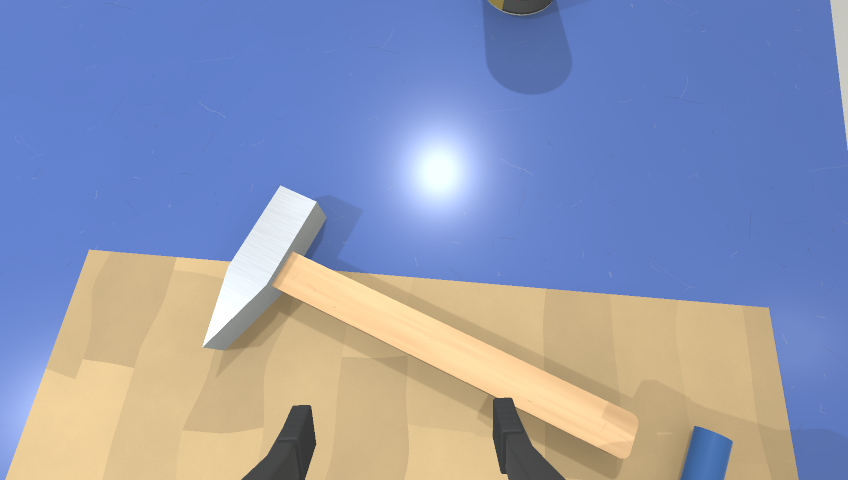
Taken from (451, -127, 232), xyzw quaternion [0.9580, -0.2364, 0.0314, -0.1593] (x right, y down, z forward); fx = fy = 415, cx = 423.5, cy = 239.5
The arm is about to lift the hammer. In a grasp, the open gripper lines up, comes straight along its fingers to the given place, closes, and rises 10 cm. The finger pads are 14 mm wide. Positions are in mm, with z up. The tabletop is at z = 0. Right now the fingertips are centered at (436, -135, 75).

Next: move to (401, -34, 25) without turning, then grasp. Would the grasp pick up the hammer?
No.
